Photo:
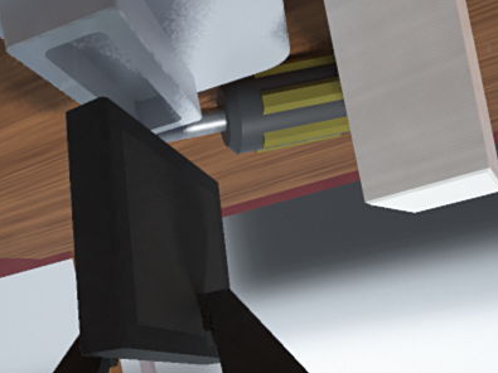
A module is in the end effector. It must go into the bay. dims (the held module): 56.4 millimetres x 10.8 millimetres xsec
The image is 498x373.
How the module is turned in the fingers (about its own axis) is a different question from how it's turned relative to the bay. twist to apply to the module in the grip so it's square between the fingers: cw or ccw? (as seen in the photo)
cw
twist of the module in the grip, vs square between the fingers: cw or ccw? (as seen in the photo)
ccw
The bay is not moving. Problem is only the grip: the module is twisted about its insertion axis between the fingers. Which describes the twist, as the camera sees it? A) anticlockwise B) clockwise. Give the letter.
A
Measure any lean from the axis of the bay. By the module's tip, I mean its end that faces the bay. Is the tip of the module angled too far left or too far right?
Too far right
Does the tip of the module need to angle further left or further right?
Further left
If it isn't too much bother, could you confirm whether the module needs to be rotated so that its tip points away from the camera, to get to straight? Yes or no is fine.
No
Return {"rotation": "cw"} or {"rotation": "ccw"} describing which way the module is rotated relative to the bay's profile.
{"rotation": "ccw"}
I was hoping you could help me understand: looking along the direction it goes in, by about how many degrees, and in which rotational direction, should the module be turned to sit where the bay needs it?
12° clockwise
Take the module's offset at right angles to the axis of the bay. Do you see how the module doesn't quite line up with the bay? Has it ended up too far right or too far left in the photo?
It's ended up too far right.
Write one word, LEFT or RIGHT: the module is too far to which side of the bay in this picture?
RIGHT
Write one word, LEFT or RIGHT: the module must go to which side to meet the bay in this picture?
LEFT
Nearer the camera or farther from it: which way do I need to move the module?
Nearer the camera.
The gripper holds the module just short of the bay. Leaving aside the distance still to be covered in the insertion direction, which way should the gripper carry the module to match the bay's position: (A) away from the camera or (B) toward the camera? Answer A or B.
B
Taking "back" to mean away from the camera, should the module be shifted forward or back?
forward
